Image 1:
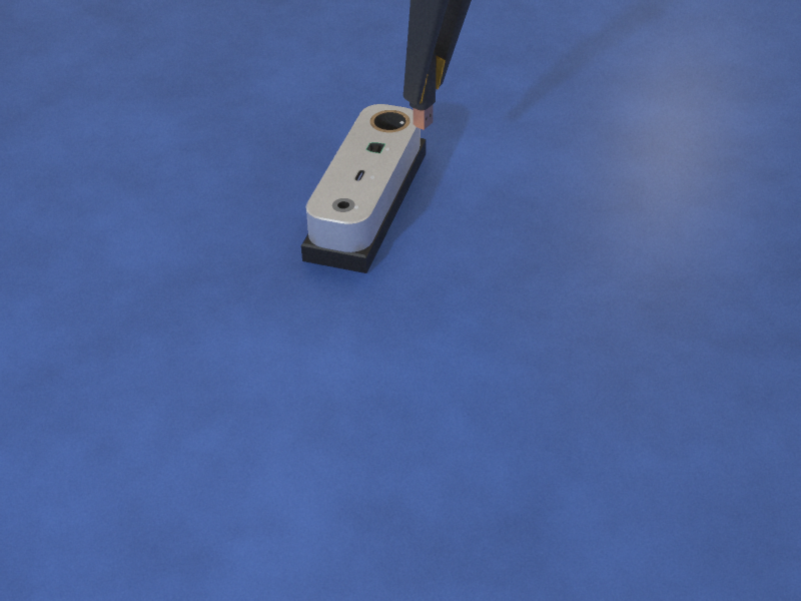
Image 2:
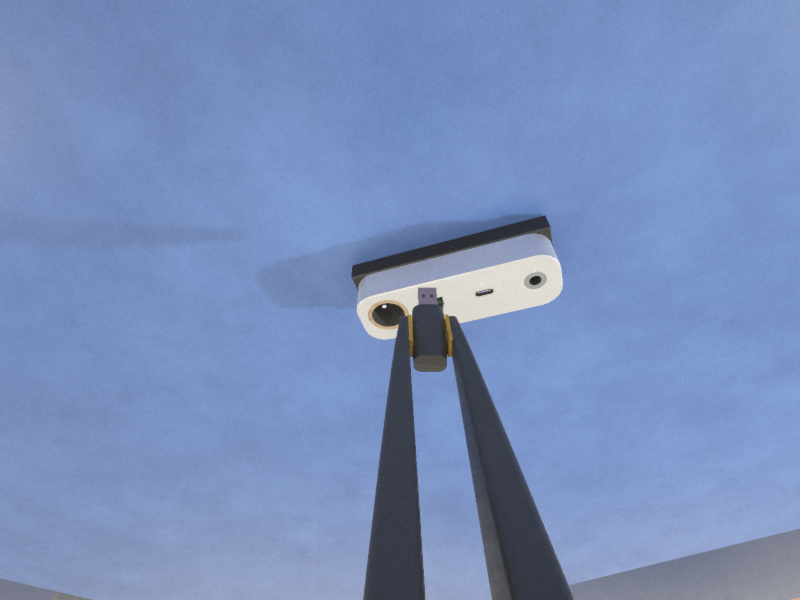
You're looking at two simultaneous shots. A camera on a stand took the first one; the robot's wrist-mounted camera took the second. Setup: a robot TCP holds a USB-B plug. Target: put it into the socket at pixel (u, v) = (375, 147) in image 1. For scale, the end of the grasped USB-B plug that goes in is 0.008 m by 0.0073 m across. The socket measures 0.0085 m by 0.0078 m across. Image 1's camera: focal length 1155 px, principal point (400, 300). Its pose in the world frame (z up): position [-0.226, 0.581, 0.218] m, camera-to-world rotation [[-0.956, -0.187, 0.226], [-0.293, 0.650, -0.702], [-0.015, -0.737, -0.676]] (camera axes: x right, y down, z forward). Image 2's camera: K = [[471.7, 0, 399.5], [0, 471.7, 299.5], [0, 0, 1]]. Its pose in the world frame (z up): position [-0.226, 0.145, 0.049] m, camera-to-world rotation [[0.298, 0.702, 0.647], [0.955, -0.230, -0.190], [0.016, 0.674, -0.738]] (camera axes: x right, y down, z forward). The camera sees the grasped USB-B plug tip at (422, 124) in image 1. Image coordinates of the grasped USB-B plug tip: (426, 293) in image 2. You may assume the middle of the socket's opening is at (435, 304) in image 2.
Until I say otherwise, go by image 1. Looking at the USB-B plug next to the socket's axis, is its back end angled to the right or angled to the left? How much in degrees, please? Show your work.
Tip at (422, 124)
10 mm back along its center line: (422, 107)
If it were straight, that would be at (422, 107)
The difference has a component of 0.3 px to the right
At about 2.03 px/mm, that's 0.3 / 2.03 = 0.1 mm
Its back end leans asin(0.1 / 10) = 1° that way, so its tip points to the left
Answer: right, 1°

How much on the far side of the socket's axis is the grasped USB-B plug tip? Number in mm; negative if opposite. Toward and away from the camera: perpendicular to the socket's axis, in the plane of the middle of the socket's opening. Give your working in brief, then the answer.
Image 1: tip at (422, 124), socket at (375, 147)
Image 2: tip at (426, 293), socket at (435, 304)
Let g be the gap along the axis, d the offset away from image 1's camera, and s the offset to the right in image 1
s ≈ 23.9 mm
In image 1 it looks 10.6 mm out along the axis: 0.82 g + 0.57 d - 0.01 s = 10.6
In image 2 it looks -3.3 mm across the axis (right is positive): -0.88 d - 0.47 s = -3.3
Solving: g = 19.5 mm, d = -9.0 mm
Answer: -9.0

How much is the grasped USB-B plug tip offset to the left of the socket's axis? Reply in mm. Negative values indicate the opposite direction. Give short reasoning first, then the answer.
Tip at (422, 124), socket at (375, 147)
Gap along the axis ≈ 19.5 mm
Pushed straight in, it lands at (422, 156)
Its miss has a component of 46.7 px to the right
Scale that way ≈ 1.95 px/mm
Offset = 46.7 / 1.95 = 23.9 mm
Answer: -23.9

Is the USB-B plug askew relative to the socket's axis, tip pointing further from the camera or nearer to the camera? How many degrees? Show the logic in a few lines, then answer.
If it were straight, the USB-B plug would be seen about 56° from end-on
It's seen about 57° from end-on
Its back end leans 57 - 56 = 1° further from the camera, so its tip points nearer to the camera
Answer: nearer, 1°

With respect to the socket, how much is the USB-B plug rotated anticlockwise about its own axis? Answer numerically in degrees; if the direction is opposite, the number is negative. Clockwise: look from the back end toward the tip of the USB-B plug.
-18
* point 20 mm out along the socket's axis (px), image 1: (374, 114)
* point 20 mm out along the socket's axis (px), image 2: (438, 332)
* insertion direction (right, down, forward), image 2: [-0.02, -0.67, 0.74]
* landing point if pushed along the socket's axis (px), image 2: (424, 265)

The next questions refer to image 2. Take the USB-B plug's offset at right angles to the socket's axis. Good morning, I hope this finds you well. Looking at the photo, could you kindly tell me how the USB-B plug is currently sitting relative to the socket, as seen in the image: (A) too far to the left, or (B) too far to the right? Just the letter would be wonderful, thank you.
A

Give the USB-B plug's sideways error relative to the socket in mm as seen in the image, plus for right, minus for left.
-3.6 mm
